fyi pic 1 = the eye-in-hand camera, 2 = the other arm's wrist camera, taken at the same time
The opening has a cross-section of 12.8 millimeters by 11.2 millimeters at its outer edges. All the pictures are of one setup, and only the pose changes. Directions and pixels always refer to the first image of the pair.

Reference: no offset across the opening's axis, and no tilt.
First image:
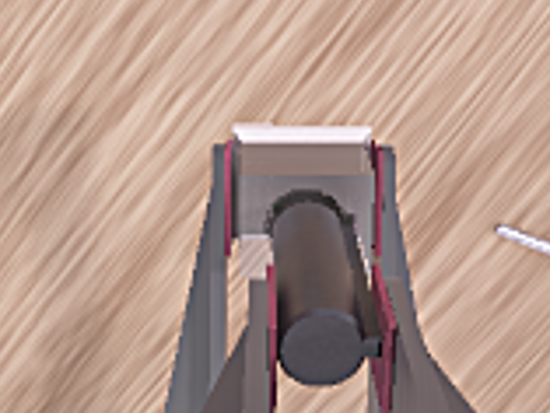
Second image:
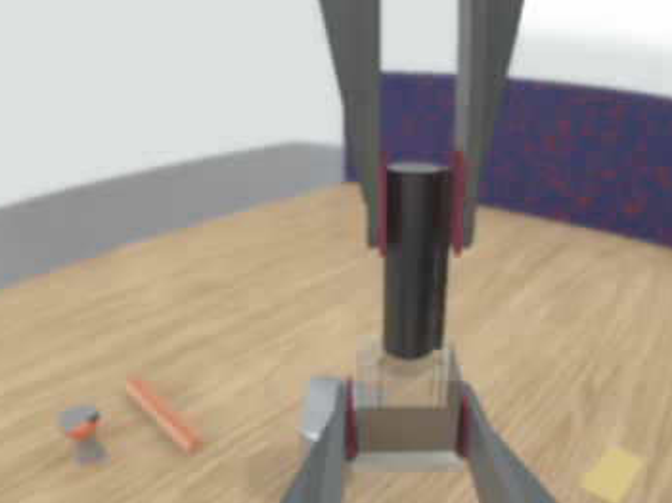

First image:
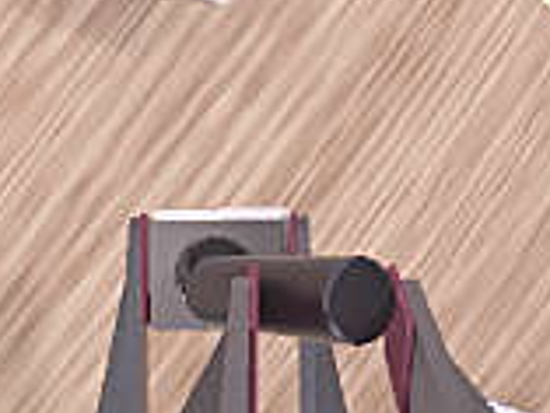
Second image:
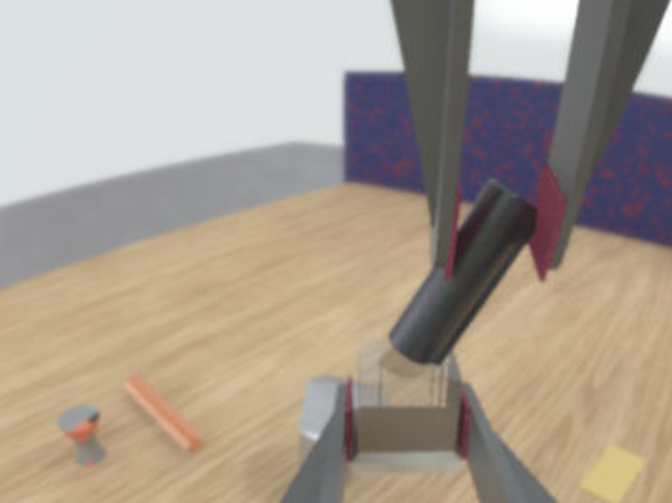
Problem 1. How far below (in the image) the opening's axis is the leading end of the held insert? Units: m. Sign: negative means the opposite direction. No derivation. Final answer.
0.002
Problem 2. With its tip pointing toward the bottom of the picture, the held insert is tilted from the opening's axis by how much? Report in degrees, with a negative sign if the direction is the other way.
2.4
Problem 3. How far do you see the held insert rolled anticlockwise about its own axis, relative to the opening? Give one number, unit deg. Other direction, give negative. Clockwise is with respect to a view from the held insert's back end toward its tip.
-1.2
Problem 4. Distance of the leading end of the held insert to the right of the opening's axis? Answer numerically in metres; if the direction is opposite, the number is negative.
0.000
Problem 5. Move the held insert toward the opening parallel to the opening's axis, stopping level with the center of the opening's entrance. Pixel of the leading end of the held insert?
(216, 288)
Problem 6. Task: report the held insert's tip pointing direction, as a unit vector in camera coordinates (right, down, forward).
[-0.49, 0.14, 0.86]
